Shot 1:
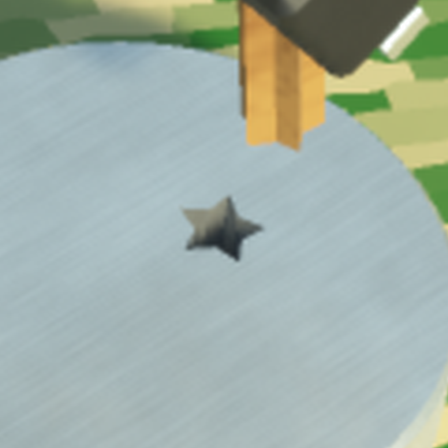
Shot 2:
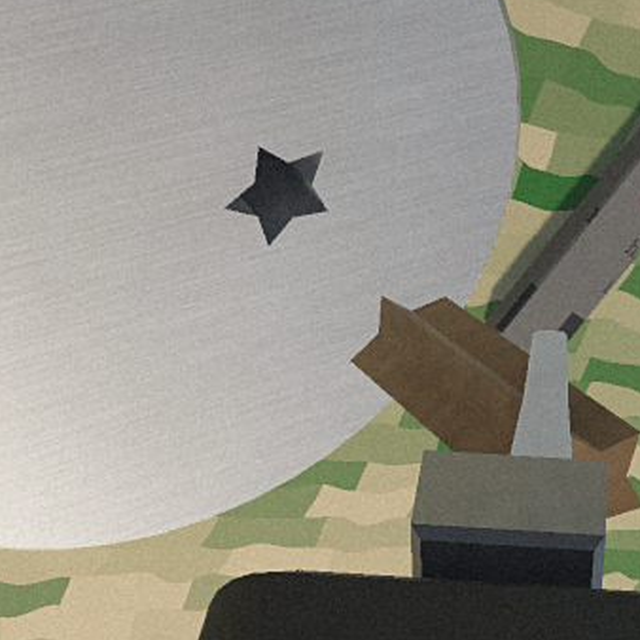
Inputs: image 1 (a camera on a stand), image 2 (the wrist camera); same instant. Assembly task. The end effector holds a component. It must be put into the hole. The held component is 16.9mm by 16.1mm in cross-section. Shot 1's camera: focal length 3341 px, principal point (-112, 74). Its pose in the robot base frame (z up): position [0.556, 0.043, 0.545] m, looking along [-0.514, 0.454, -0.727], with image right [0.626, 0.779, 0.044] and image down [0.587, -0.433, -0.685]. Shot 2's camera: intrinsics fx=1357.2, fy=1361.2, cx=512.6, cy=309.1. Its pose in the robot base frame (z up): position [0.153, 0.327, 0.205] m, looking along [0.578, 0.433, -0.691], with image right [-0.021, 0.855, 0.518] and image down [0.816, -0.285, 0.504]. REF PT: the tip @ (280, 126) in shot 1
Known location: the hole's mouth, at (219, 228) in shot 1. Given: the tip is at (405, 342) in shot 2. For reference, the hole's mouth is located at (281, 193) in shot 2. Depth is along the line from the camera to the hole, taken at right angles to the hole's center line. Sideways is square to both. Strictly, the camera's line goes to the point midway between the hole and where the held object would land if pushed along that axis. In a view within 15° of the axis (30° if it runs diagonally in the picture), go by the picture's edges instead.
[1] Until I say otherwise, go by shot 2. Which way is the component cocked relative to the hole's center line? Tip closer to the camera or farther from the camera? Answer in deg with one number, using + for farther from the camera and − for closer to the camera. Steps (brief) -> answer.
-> If it were straight, the component would be seen about 44° from end-on
It's seen about 35° from end-on
Its back end leans 44 - 35 = 9° closer to the camera, so its tip points farther from the camera
Answer: 9
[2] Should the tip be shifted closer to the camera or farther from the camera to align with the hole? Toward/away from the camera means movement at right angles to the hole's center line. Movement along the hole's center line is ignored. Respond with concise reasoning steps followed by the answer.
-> Shot 2: tip at (405, 342), hole at (281, 193)
Shot 1: tip at (280, 126), hole at (219, 228)
Let g be the gap along the axis, d the offset away from shot 2's camera, and s the offset to the right in shot 2
s ≈ -1.0 mm
In shot 2 it looks 27.8 mm out along the axis: 0.59 g + 0.81 d = 27.8
In shot 1 it looks 21.9 mm out along the axis: 0.66 g - 0.11 d + 0.74 s = 21.9
Solving: g = 35.7 mm, d = 8.3 mm
Answer: Closer
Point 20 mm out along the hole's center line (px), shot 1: (231, 163)
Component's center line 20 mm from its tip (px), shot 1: (279, 46)
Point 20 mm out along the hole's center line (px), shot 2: (334, 252)
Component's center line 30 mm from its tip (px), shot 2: (510, 425)
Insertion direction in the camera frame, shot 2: [-0.52, -0.50, 0.69]
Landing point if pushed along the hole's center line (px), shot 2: (304, 228)
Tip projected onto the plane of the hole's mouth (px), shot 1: (257, 243)
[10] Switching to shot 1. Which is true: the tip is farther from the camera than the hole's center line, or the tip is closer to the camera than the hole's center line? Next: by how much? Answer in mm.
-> Closer, 2.2 mm
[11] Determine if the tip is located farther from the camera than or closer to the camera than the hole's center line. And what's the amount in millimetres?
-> Closer, 2.2 mm
